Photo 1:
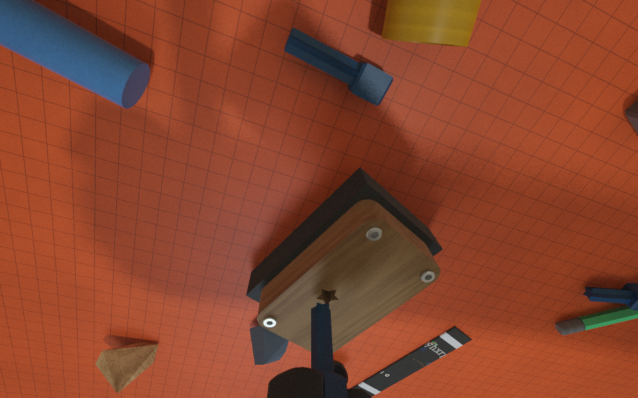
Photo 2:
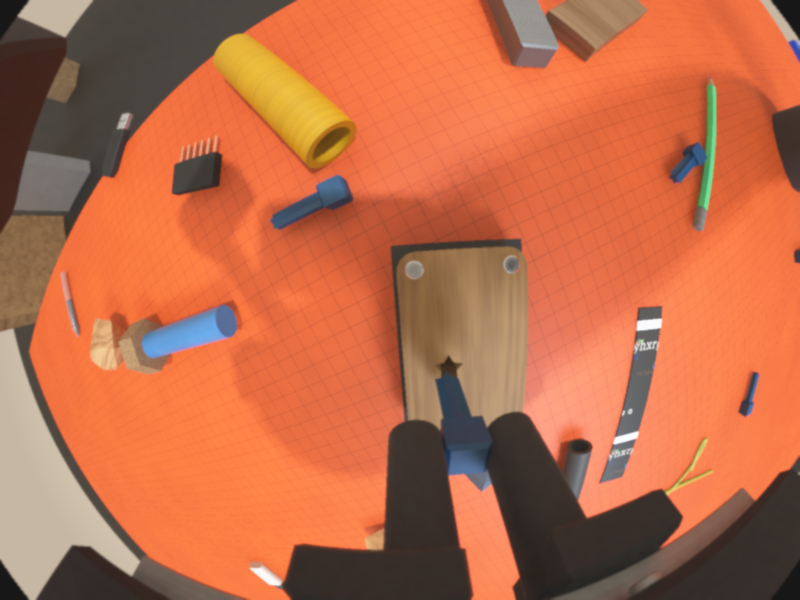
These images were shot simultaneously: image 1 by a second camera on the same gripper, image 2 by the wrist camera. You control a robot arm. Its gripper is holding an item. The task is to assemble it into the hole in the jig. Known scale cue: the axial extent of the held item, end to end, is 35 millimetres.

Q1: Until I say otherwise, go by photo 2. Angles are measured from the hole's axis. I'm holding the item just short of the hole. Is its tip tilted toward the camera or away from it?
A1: Toward the camera.
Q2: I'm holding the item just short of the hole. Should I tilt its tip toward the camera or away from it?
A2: Away from the camera.
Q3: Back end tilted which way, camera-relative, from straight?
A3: Away from the camera.
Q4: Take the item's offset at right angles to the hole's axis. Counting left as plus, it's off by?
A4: 1.4 mm
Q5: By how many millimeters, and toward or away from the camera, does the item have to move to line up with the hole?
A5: 2.6 mm toward the camera.
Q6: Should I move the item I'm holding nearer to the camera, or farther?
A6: I should move it nearer.
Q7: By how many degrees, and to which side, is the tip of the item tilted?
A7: 3.9° to the left
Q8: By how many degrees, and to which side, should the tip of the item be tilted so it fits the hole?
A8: 3.9° to the right
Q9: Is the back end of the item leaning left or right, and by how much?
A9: Right, 3.9°
